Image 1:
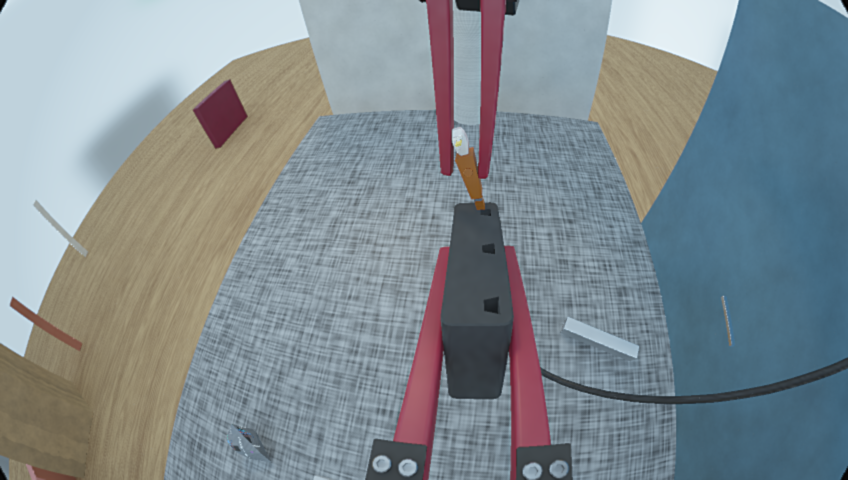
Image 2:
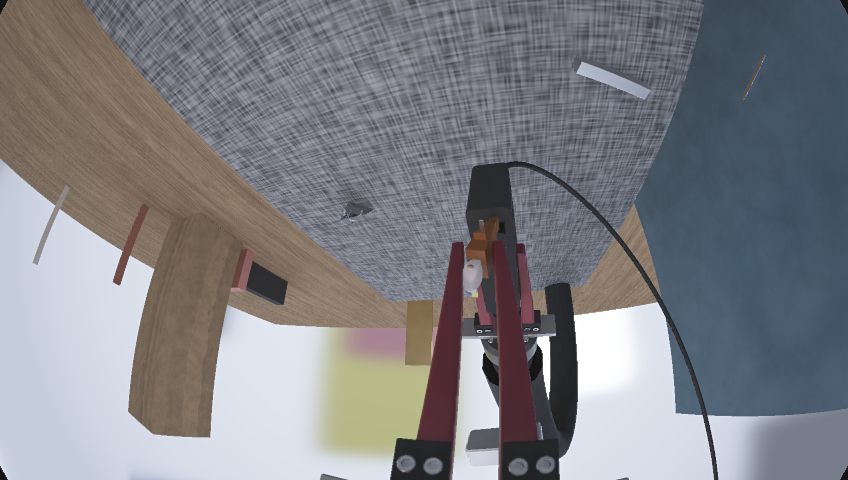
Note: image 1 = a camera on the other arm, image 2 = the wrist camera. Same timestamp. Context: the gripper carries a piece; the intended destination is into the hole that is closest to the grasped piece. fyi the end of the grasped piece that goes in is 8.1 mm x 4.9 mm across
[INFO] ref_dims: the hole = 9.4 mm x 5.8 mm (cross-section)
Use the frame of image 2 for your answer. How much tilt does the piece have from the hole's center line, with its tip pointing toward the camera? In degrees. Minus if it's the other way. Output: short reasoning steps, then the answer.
Tip at (494, 221)
30 mm back along its center line: (479, 258)
If it were straight, that would be at (493, 259)
The difference has a component of 1.0 px away from the camera
At about 1.46 px/mm, that's 1.0 / 1.46 = 0.7 mm
Its tail end leans asin(0.7 / 30) = 1° that way, so its tip points toward the camera
Answer: 1

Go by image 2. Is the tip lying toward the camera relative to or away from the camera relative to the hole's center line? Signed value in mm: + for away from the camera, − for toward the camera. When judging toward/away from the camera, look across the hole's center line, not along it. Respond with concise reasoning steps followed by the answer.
Image 2: tip at (494, 221), hole at (500, 228)
Image 1: tip at (480, 207), hole at (485, 212)
Let g be the gap along the axis, d the offset away from image 2's camera, and s the offset to the right in image 2
s ≈ -3.1 mm
In image 2 it looks -3.5 mm out along the axis: 0.62 g + 0.78 d + 0.01 s = -3.5
In image 1 it looks 3.0 mm out along the axis: 0.89 g - 0.45 d - 0.04 s = 3.0
Solving: g = 0.7 mm, d = -5.0 mm
Answer: -5.0

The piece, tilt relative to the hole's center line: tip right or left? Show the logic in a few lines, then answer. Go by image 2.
Tip at (494, 221)
30 mm back along its center line: (479, 258)
If it were straight, that would be at (493, 259)
The difference has a component of 14.2 px left
At about 2.03 px/mm, that's 14.2 / 2.03 = 7.0 mm
Its tail end leans asin(7.0 / 30) = 13° that way, so its tip points right
Answer: right

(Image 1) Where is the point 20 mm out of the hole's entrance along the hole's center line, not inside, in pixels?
(484, 179)

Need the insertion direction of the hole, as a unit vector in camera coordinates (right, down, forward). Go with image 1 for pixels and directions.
[0.11, 0.85, 0.52]

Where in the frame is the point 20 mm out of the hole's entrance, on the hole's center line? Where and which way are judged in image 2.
(499, 252)

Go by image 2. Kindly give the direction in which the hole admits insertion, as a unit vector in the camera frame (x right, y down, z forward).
[0.19, -0.65, 0.73]

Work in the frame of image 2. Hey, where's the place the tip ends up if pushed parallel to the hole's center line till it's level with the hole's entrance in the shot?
(494, 221)

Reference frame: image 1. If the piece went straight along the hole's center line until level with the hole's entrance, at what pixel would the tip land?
(480, 208)

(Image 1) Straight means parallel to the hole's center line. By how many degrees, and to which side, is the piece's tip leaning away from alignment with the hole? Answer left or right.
14 degrees, right
